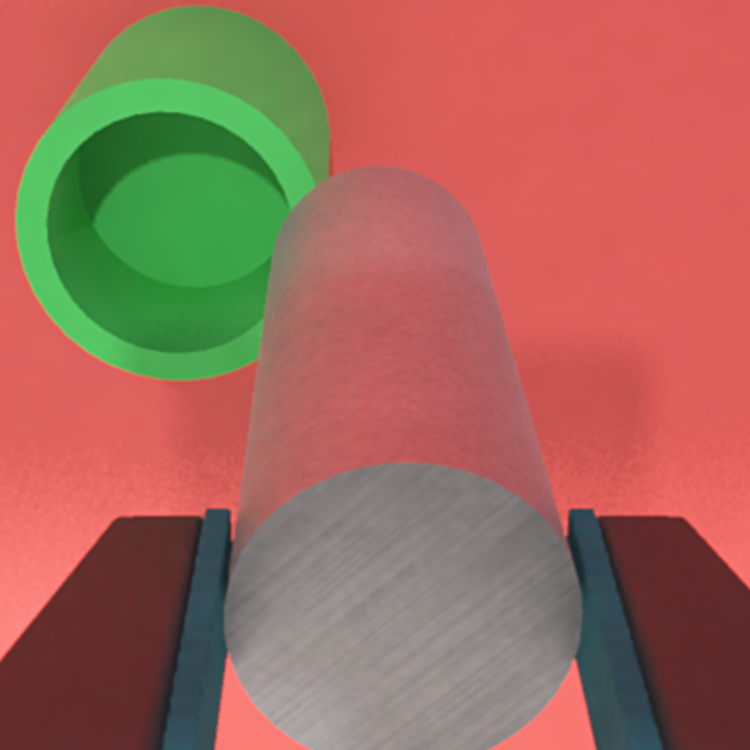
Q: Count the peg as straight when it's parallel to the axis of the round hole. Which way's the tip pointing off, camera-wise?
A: Away from the camera.
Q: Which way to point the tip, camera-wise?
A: Toward the camera.
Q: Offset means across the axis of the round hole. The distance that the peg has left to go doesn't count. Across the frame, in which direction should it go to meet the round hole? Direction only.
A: left
